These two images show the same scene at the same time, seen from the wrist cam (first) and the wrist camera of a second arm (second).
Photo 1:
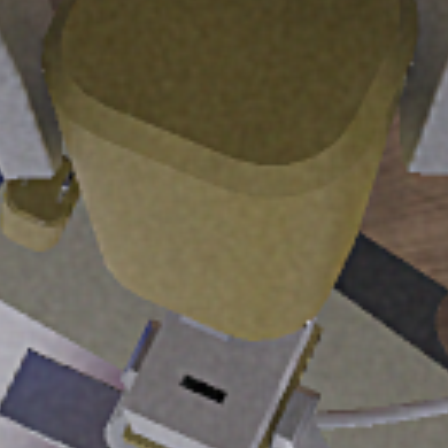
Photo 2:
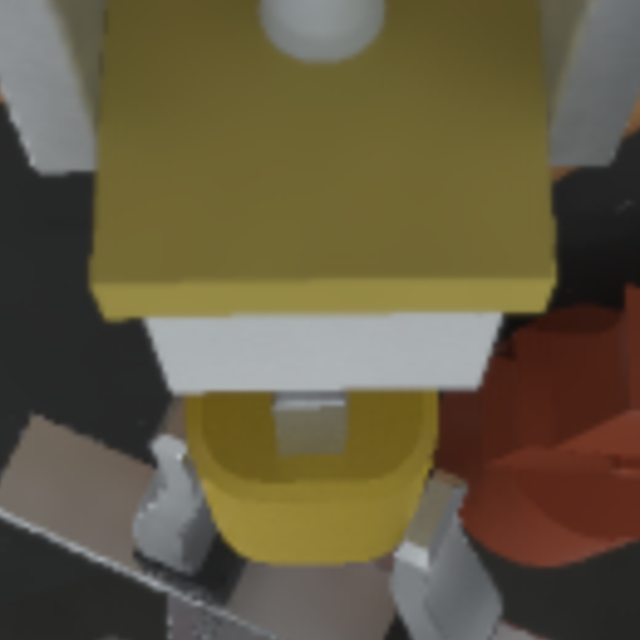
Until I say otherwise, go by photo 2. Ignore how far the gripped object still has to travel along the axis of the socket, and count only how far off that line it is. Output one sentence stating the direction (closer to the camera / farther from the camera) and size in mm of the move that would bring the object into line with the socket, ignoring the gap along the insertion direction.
Move it 1 mm closer to the camera.

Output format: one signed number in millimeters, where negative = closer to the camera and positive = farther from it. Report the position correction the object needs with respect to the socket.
-1

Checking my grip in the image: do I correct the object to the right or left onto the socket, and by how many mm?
Right, 1 mm

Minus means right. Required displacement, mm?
-1 mm

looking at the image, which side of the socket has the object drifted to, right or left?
left
